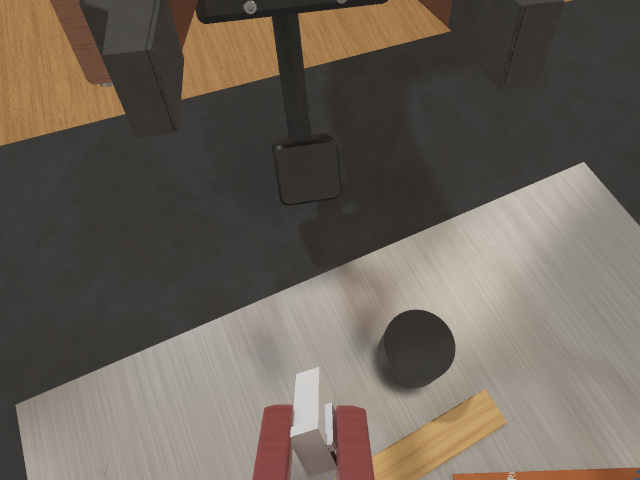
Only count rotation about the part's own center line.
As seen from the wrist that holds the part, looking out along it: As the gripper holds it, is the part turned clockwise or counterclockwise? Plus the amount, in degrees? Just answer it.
counterclockwise, 22°
